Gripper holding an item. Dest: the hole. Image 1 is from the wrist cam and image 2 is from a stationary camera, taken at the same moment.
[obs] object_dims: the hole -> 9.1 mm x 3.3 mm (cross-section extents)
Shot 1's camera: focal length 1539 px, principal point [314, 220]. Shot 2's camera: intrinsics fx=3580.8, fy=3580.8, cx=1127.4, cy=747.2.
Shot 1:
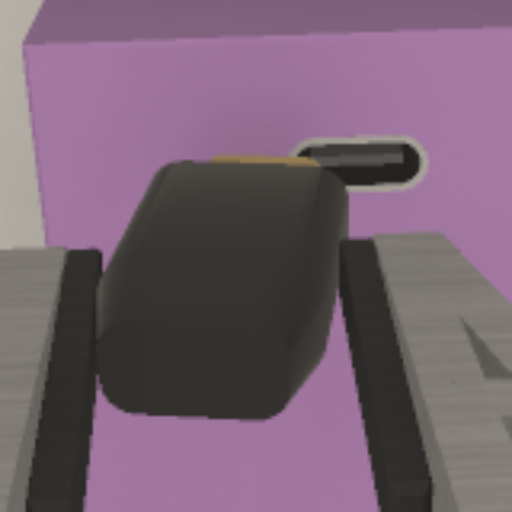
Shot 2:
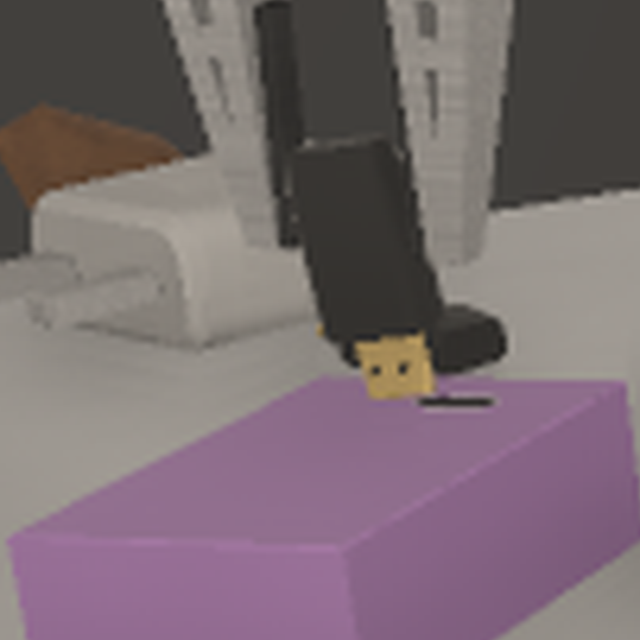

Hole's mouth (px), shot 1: [357, 164]
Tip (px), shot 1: [264, 170]
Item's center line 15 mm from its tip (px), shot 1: [231, 264]
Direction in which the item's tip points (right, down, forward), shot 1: [0.11, -0.42, 0.90]
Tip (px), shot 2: [403, 395]
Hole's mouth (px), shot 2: [457, 402]
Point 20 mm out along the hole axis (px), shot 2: [429, 221]
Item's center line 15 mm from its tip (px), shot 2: [368, 261]
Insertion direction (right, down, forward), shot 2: [0.08, 0.93, 0.36]
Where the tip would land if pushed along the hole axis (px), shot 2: [404, 400]
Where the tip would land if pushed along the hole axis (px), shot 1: [265, 167]
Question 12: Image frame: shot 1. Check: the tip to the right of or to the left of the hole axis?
Left
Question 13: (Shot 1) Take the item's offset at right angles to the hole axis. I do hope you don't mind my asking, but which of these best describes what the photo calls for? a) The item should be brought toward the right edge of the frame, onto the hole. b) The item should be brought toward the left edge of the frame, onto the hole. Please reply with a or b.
a
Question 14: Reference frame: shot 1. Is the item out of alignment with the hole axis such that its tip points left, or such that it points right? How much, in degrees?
7° right
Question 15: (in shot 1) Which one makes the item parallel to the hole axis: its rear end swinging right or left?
Right
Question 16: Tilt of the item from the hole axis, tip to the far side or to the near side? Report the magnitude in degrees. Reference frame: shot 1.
0°
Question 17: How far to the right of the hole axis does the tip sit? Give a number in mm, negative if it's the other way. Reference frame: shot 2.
-5.6
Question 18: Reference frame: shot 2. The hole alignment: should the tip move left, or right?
Right
